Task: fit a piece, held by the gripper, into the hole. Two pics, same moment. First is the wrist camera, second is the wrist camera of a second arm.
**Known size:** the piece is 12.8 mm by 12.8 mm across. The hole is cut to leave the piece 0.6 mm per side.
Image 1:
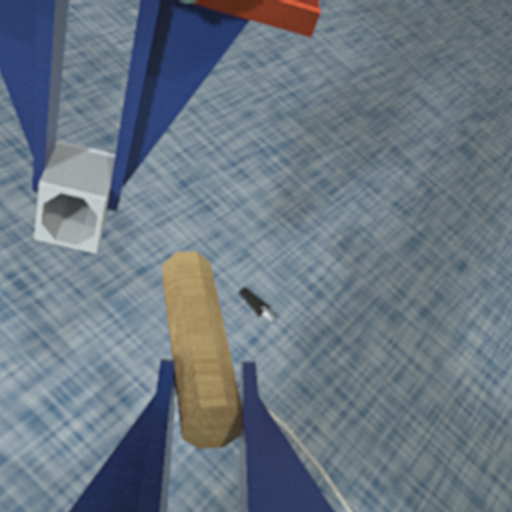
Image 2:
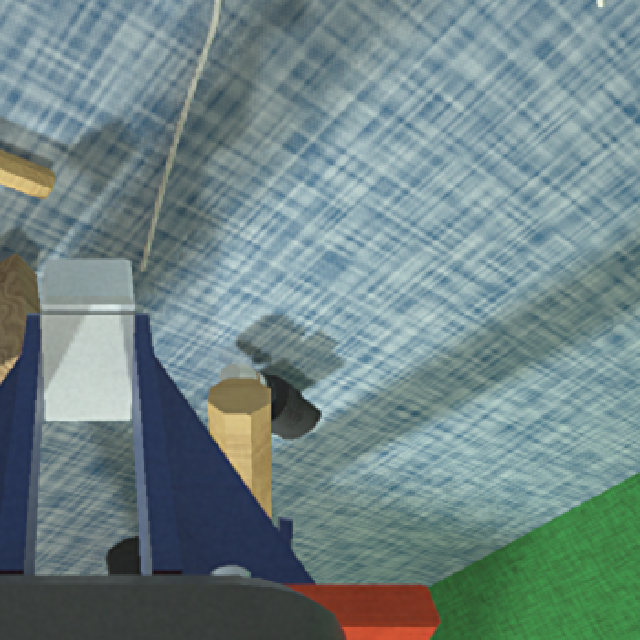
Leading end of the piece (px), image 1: (186, 272)
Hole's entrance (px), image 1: (69, 219)
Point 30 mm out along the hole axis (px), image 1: (46, 284)
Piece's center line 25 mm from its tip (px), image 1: (196, 332)
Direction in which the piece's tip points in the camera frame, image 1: [-0.12, -0.69, 0.72]
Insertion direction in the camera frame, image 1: [0.02, -0.66, 0.75]
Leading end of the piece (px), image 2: (239, 395)
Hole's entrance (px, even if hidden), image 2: (87, 394)
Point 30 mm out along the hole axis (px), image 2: (87, 500)
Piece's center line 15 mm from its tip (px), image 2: (241, 448)
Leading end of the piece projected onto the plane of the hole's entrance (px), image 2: (241, 380)
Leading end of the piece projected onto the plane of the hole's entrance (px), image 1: (187, 264)
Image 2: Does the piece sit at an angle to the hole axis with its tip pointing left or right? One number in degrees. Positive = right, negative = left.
-8
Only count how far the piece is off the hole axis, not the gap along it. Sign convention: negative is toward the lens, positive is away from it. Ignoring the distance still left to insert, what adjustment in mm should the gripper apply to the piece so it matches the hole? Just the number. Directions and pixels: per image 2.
-9.0
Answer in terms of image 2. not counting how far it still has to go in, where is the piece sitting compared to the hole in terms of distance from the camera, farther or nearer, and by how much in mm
farther, 9.0 mm
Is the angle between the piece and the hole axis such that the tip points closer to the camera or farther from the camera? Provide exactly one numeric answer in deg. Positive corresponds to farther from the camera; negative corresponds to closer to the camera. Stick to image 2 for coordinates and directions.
-1
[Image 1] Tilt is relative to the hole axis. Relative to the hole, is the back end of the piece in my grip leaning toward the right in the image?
Yes
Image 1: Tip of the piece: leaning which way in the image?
Left
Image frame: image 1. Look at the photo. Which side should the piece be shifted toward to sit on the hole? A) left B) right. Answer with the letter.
A
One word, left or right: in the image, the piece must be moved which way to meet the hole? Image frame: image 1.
left
